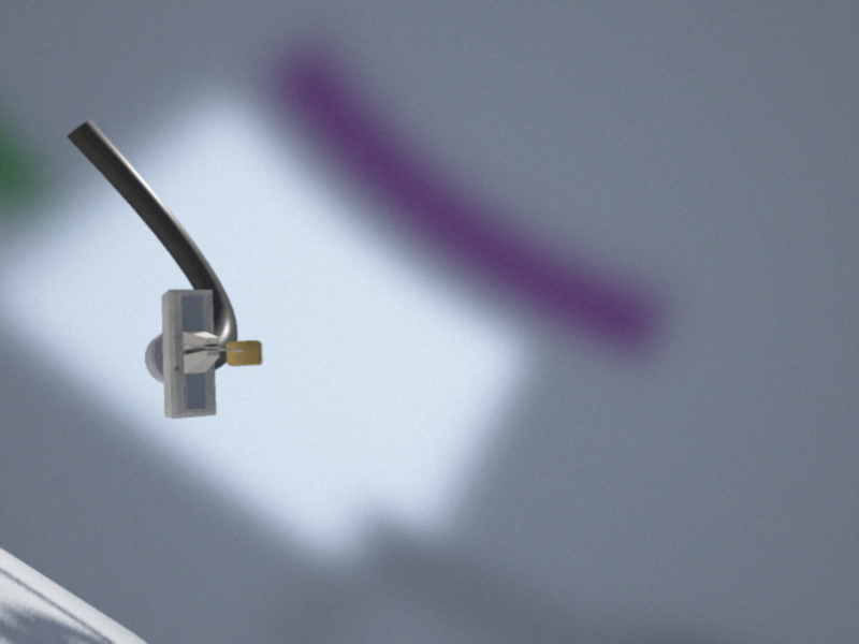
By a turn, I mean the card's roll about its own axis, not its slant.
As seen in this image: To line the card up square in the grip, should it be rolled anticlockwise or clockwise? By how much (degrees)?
10° anticlockwise

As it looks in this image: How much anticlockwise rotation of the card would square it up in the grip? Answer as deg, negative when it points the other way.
10

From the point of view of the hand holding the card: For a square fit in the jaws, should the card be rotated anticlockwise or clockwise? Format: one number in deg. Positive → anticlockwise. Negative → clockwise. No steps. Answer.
-10
